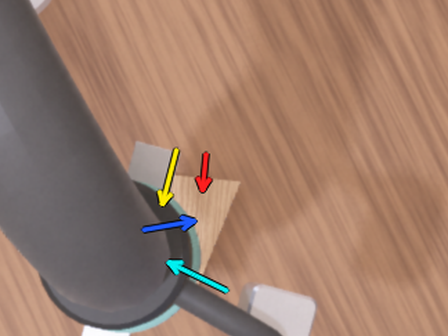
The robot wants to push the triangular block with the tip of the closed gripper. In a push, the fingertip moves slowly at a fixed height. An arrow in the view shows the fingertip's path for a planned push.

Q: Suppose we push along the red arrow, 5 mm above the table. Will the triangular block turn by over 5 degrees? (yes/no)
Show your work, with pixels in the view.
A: The push goes from (206, 154) to (202, 190).
In the view, it goes mostly down.
The center of mass is at (199, 220).
The push's line passes through the center of mass.
Pushing down, through the center of mass, slides it with almost no turn.
Answer: no
